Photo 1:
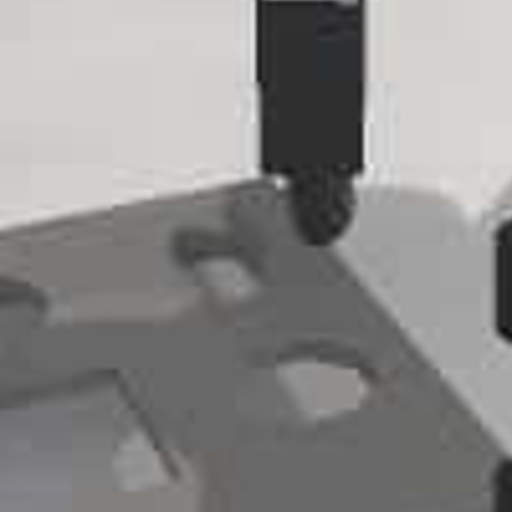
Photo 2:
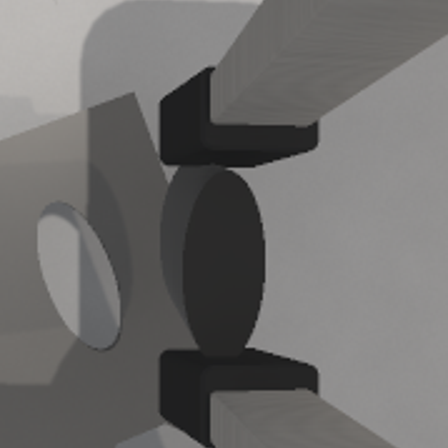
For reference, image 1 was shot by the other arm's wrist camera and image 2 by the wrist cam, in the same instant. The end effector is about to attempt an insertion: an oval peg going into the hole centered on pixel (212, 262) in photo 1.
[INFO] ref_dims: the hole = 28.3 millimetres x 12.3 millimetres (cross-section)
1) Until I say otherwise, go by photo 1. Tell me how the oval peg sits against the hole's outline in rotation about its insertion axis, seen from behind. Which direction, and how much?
Clockwise, 21 degrees
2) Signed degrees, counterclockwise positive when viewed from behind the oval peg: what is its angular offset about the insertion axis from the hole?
-21
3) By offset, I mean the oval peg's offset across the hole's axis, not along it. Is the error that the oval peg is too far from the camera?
Yes
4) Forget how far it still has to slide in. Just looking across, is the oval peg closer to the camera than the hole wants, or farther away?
farther away
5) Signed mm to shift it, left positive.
19.3 mm
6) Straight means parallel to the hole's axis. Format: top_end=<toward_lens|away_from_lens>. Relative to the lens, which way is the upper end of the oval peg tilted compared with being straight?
top_end=toward_lens
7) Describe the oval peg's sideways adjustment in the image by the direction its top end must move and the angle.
Right, 4°
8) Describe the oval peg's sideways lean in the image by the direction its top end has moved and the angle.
Left, 4°
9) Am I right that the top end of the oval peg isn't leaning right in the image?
Yes
